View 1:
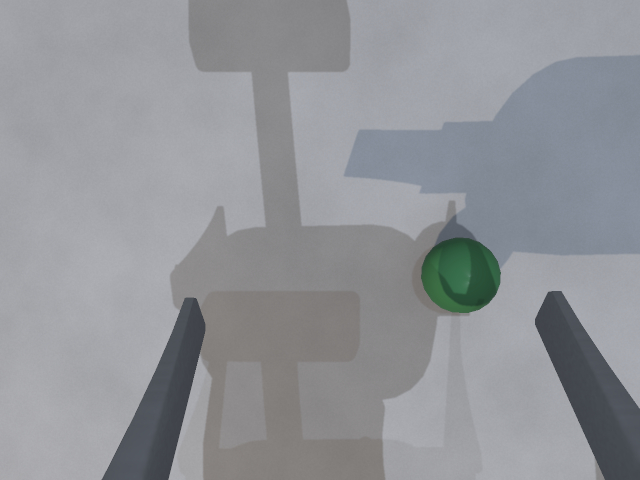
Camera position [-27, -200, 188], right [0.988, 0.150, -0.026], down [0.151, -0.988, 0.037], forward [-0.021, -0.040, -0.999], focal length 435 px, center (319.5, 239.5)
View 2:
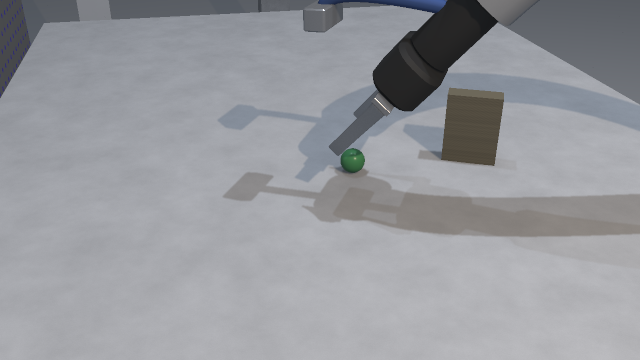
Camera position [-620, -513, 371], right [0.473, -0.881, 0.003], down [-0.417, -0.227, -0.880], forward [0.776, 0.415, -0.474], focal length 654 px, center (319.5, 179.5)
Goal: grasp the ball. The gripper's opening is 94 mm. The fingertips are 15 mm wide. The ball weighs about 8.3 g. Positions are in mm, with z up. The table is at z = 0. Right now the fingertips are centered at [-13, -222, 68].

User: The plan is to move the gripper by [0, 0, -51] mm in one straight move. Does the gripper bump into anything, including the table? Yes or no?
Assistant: Yes

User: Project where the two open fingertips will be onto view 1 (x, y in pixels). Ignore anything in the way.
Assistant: [239, 285] and [478, 281]

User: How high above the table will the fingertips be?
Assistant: 17 mm

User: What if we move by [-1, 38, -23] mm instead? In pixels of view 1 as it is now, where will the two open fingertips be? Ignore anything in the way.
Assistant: [236, 184] and [524, 177]
